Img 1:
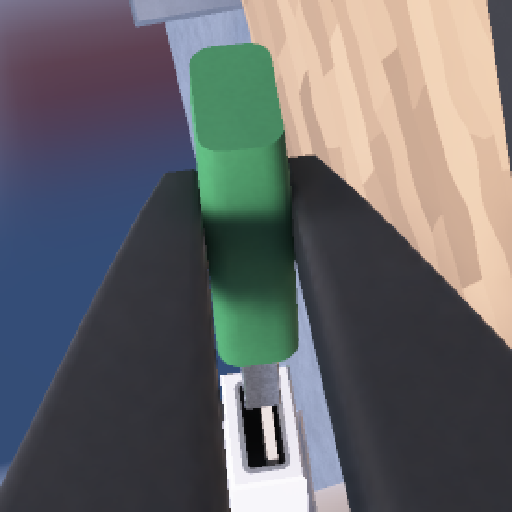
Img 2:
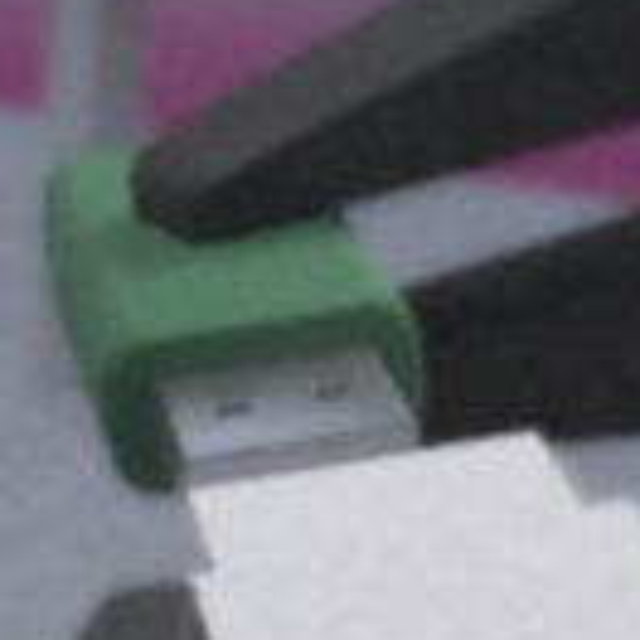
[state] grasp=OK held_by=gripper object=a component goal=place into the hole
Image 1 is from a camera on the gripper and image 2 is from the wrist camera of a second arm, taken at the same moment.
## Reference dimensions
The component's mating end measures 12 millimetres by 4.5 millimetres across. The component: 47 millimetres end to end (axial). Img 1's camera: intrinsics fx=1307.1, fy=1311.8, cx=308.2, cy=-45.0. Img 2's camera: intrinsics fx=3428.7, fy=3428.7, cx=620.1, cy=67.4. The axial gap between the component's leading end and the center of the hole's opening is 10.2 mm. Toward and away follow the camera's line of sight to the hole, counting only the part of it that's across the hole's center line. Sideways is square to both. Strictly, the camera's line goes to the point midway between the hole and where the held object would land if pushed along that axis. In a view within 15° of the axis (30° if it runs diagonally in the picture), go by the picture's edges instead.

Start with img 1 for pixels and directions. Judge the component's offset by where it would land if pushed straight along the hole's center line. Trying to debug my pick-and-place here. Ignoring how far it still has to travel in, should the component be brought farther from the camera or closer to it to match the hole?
Closer

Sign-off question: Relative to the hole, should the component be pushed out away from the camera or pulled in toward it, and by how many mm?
In toward the camera, 1 mm

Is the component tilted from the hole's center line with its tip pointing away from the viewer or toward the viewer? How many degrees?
1° toward

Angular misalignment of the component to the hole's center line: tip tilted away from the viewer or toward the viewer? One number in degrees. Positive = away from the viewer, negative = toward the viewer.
-1

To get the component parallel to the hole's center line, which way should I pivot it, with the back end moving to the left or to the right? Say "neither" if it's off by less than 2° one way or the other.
neither
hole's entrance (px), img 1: [261, 423]
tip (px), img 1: [258, 367]
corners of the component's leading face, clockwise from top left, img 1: [236, 331], [270, 326], [281, 405], [245, 410]
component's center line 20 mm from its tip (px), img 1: [249, 263]
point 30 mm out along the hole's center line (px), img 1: [249, 276]
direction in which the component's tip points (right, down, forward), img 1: [0.03, 0.80, 0.60]
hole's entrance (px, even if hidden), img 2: [371, 548]
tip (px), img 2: [307, 481]
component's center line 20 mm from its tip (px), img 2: [243, 351]
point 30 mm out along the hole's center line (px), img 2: [273, 342]
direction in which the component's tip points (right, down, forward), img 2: [0.27, 0.26, -0.93]
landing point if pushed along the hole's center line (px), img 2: [342, 559]
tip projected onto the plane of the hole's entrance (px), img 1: [262, 413]
